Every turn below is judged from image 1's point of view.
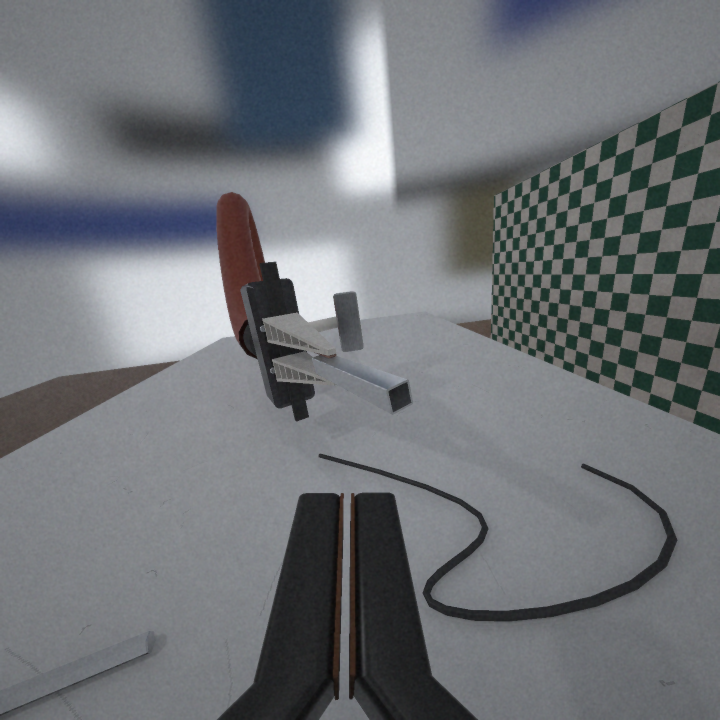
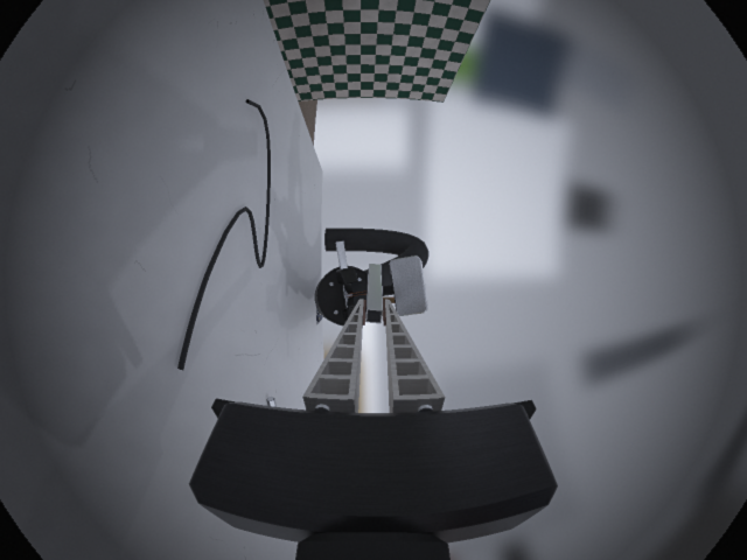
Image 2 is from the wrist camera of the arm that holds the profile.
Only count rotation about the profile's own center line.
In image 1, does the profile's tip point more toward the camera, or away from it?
toward

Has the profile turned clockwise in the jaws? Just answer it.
no
